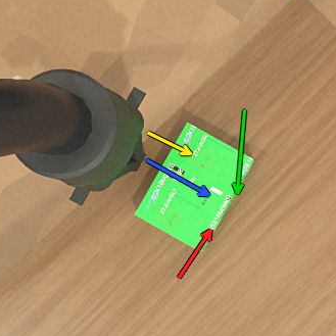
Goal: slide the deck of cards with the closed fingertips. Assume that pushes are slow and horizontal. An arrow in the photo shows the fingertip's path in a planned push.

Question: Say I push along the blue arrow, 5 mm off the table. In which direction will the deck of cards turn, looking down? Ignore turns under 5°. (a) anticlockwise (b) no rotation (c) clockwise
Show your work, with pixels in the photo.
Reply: The push goes from (147, 160) to (208, 194).
In the photo, it goes mostly right.
The center of mass is at (195, 187).
The push's line passes through the center of mass.
Pushing right, through the center of mass, slides it with almost no turn.
Answer: b
